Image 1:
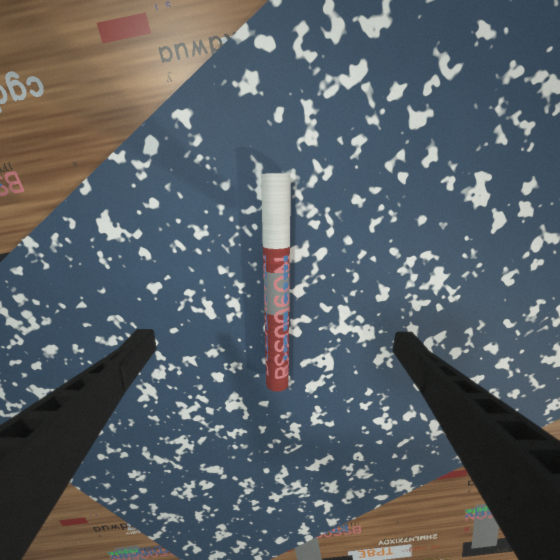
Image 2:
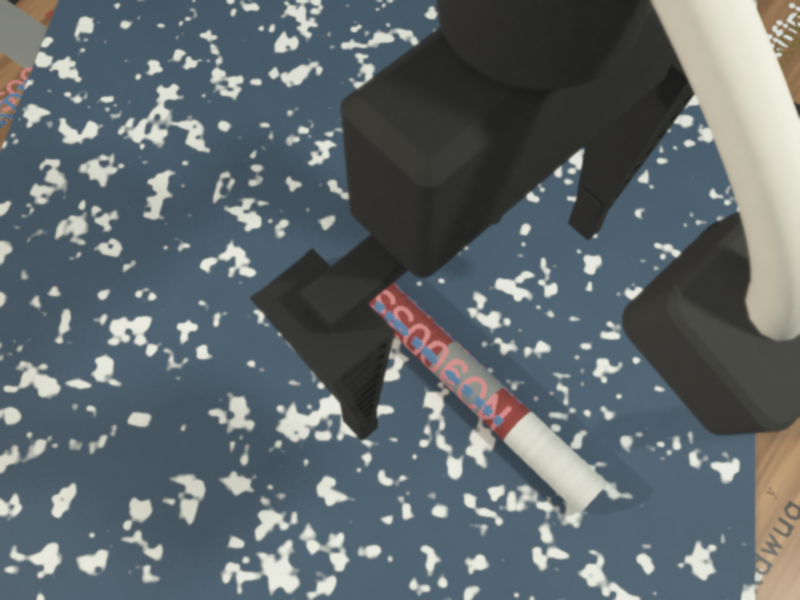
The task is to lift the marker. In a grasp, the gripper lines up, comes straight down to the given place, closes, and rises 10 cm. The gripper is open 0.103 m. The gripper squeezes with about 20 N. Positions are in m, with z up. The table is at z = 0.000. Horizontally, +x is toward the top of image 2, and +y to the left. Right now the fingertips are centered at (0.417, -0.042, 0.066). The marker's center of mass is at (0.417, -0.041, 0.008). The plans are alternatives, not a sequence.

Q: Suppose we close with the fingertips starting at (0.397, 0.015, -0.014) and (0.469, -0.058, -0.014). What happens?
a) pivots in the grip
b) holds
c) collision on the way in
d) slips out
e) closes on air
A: c

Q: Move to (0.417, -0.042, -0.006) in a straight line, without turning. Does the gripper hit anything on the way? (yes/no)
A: yes

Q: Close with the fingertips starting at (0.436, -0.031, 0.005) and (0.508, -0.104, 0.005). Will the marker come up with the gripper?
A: No.

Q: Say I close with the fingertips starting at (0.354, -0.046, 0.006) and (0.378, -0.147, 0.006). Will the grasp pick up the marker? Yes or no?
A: No

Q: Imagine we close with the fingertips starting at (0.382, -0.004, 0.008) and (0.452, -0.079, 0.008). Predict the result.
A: It's held firmly, and lifts cleanly.
